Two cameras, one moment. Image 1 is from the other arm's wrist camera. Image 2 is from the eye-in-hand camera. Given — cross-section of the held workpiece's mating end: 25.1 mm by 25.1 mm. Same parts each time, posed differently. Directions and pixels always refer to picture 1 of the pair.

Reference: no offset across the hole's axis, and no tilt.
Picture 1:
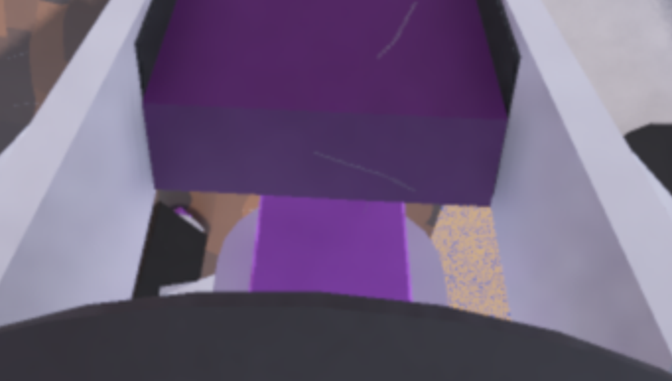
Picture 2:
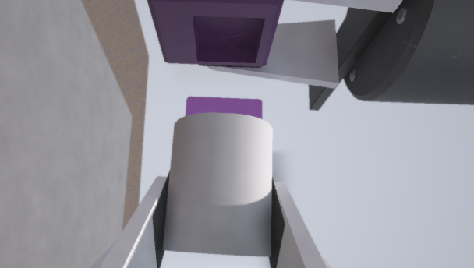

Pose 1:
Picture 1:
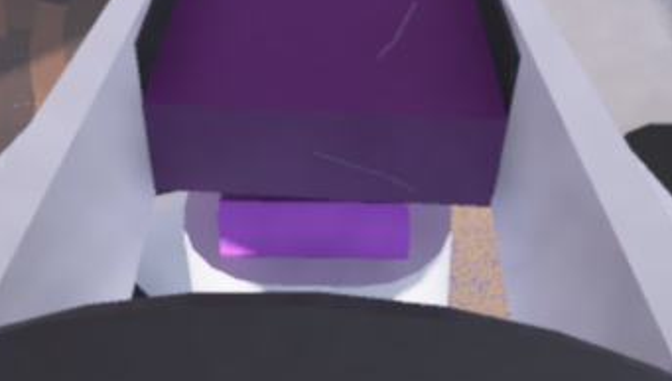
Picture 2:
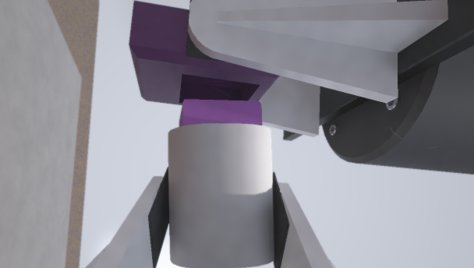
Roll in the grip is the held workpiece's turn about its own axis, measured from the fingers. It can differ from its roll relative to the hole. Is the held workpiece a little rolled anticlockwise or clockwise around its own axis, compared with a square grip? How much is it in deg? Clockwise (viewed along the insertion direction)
10.7° clockwise
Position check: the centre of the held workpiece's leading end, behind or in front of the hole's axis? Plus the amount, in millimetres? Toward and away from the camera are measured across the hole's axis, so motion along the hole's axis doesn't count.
0.2 mm in front
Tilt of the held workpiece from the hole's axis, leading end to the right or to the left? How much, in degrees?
2.9° left
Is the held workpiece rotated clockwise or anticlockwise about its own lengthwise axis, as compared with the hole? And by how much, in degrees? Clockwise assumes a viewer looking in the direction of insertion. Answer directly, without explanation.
0.5° clockwise
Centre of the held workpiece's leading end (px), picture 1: [314, 141]
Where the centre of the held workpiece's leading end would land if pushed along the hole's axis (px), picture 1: [315, 104]

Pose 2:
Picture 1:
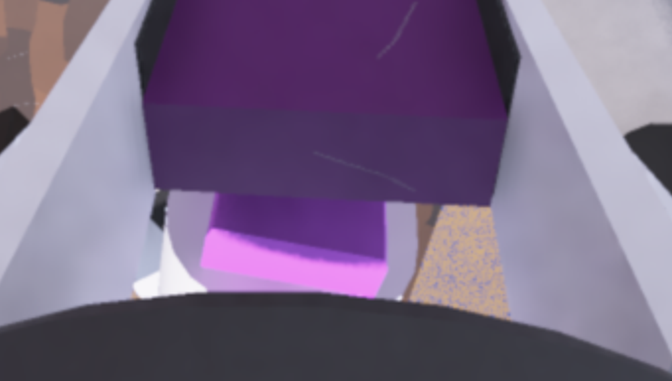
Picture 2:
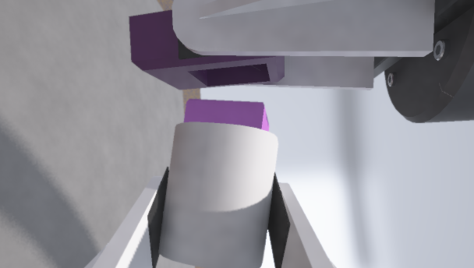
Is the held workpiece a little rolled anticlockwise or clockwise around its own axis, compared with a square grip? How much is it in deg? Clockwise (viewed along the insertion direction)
13.1° anticlockwise
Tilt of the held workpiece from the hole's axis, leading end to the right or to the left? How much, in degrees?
10.2° right
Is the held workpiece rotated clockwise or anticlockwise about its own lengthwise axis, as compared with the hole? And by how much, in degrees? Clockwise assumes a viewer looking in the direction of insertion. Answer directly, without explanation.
0.9° anticlockwise
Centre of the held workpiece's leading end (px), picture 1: [305, 169]
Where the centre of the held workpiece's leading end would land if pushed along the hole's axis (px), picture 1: [306, 104]

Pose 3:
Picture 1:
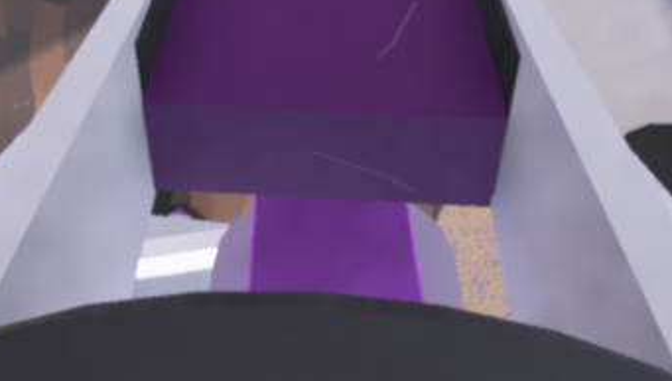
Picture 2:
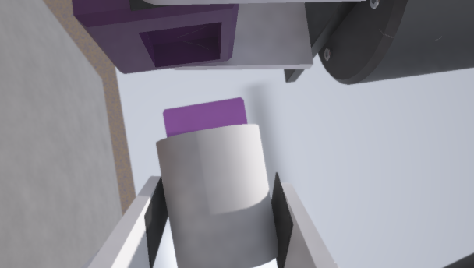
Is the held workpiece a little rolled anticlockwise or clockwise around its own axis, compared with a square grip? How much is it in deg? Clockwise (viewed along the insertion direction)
4.6° clockwise
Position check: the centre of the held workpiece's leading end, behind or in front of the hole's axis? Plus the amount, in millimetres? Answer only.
3.5 mm in front
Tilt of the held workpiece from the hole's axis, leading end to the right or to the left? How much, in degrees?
3.2° left
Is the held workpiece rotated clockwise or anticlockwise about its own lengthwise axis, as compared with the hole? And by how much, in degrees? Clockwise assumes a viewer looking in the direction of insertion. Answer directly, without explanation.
3.0° clockwise
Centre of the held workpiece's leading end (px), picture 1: [331, 235]
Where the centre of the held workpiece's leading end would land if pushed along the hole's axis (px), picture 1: [336, 122]

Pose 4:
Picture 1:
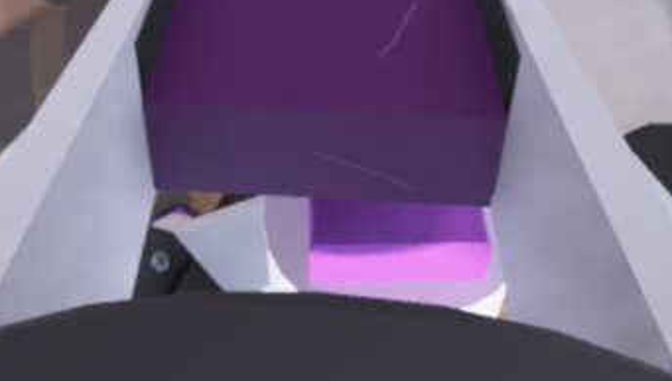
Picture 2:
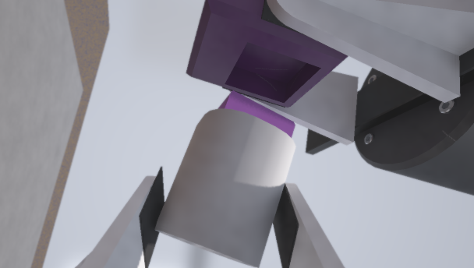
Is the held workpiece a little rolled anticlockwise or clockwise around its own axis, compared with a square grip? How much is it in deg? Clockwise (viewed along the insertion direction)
18.8° clockwise
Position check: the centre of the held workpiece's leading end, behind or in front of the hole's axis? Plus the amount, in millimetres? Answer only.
2.1 mm behind
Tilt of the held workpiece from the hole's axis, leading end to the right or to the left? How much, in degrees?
0.2° left
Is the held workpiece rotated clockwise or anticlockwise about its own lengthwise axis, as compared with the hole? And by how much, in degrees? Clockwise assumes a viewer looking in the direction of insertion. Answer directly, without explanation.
3.8° clockwise
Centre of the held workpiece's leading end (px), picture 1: [391, 168]
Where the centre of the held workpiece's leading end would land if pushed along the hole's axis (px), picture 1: [397, 100]
